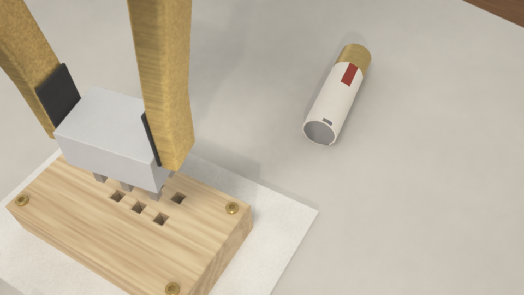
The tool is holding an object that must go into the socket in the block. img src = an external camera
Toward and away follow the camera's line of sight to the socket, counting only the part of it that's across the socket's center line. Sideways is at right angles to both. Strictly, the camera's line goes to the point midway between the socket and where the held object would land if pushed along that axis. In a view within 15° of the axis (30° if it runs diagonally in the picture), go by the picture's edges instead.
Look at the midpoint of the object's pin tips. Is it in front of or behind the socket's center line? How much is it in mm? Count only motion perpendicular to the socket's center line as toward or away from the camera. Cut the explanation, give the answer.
In front, 0.2 mm
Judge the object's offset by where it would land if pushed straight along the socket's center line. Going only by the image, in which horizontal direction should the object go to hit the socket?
Rightward
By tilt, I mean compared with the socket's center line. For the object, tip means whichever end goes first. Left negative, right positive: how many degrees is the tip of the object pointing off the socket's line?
-3°
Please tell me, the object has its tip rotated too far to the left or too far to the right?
Too far to the left.
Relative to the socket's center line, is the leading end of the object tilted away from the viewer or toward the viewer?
Away
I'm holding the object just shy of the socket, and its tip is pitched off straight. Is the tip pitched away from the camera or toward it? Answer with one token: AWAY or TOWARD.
AWAY
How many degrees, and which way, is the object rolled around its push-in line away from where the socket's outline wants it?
11° counterclockwise.
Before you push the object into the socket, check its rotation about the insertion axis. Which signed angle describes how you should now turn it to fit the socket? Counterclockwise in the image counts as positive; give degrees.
-11°
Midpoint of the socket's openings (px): (147, 195)
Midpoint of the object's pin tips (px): (136, 175)
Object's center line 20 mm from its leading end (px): (126, 145)
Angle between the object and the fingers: 6°
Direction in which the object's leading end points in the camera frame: [-0.03, 0.61, 0.79]
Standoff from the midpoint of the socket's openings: 15.2 mm
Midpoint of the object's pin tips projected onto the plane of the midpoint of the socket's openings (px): (145, 197)
